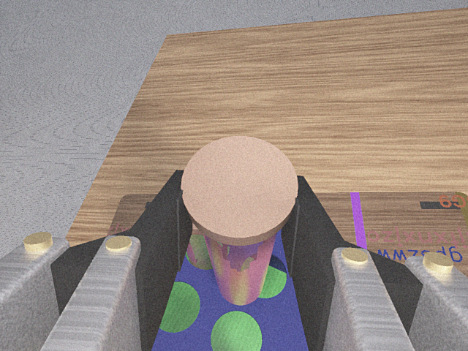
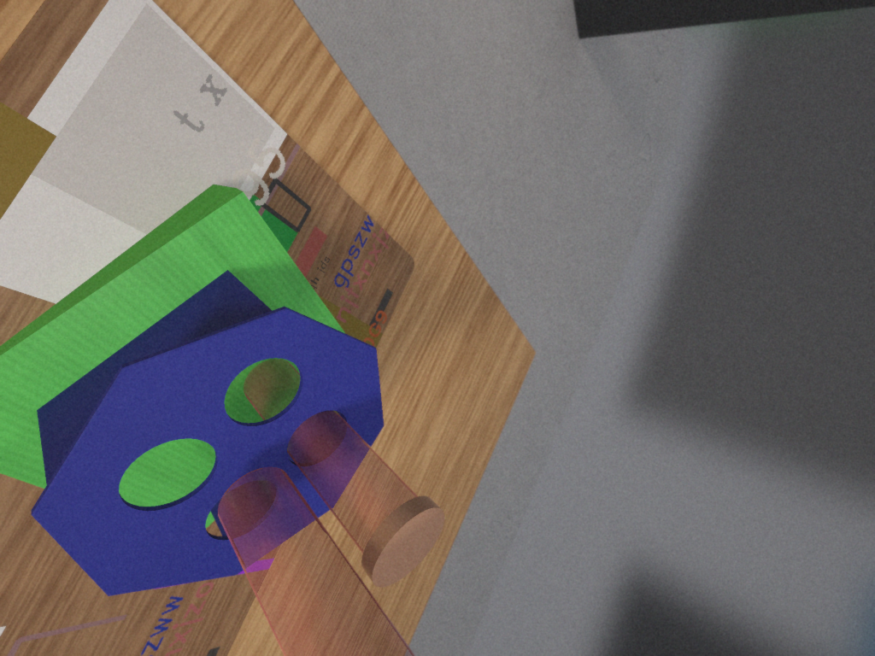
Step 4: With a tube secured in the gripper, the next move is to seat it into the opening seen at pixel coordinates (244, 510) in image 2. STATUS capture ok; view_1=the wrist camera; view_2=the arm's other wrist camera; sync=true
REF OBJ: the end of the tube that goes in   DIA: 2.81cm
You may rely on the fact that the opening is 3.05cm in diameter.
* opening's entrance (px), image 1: (263, 273)
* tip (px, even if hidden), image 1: (240, 281)
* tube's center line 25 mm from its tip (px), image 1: (240, 270)
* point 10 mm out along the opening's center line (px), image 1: (265, 269)
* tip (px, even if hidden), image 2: (254, 495)
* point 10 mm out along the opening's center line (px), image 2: (253, 526)
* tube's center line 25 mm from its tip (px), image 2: (280, 539)
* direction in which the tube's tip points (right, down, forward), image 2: [-0.66, -0.37, 0.65]
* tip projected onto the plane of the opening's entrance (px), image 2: (245, 480)
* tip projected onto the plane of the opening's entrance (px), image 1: (240, 285)
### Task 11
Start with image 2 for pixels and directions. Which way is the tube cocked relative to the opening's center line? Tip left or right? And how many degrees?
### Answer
0°
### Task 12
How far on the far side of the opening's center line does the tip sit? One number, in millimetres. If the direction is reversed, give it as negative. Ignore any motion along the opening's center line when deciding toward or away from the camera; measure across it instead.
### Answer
-16.2
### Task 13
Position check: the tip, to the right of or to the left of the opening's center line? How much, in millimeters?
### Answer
5.8 mm right
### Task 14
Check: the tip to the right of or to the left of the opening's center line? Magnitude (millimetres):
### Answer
5.8 mm right
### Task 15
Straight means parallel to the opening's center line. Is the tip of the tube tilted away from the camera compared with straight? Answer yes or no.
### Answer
yes
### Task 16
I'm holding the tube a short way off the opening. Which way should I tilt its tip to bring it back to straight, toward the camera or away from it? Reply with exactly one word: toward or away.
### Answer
toward
